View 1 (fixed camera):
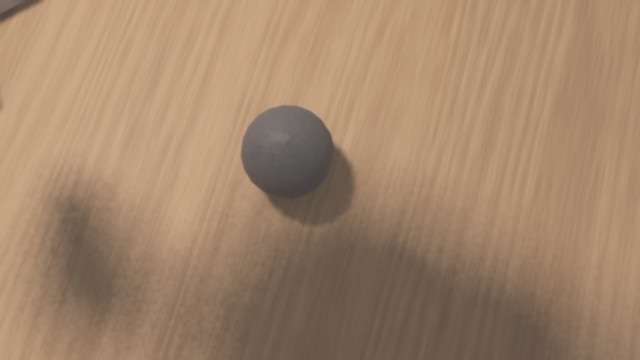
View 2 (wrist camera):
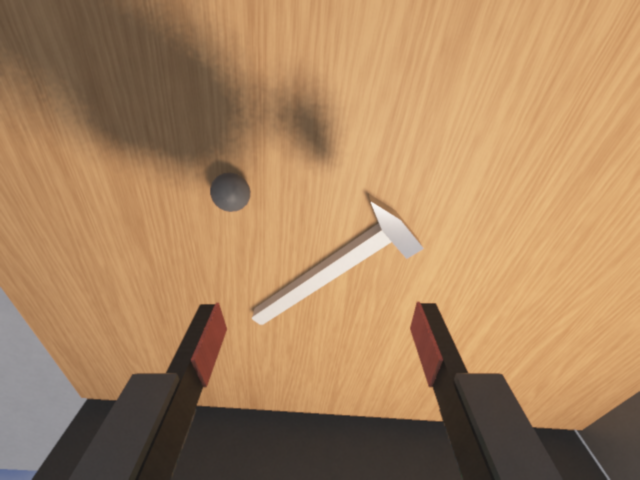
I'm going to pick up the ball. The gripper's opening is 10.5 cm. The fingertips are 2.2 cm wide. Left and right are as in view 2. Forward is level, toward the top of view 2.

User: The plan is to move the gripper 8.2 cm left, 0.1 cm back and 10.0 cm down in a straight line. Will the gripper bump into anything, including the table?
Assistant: No.
